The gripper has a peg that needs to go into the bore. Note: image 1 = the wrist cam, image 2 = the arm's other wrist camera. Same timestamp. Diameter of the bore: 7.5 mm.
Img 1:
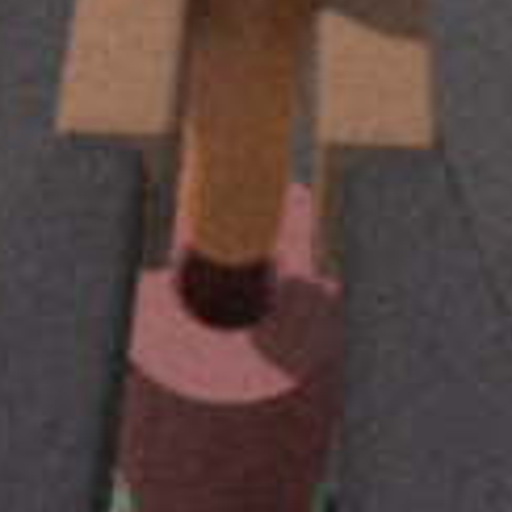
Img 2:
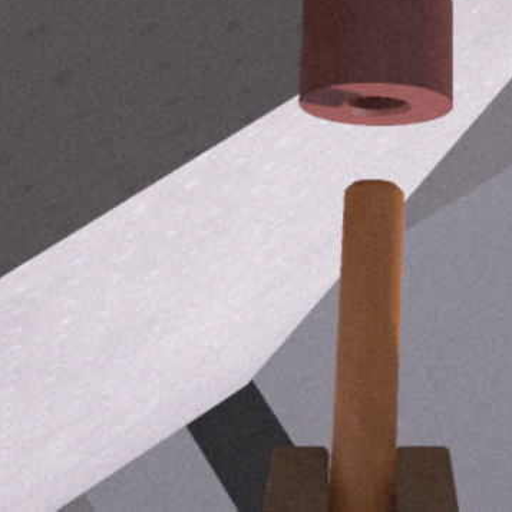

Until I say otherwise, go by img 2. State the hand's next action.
It's lined up and straight, so slide it straight in.
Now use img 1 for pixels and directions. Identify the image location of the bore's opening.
[228, 279]
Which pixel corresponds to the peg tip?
[231, 223]
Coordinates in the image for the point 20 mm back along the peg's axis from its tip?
[244, 97]
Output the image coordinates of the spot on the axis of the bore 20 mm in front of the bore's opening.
[234, 159]
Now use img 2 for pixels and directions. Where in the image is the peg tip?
[374, 183]
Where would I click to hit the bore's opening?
[375, 106]
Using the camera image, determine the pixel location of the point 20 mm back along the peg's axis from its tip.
[367, 358]
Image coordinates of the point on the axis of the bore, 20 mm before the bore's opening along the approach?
[372, 273]
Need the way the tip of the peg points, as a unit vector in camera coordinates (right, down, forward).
[0.04, -0.96, 0.27]
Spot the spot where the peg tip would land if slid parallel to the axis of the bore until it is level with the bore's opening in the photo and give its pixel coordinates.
[375, 106]
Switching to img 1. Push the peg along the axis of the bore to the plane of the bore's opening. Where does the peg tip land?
[228, 277]
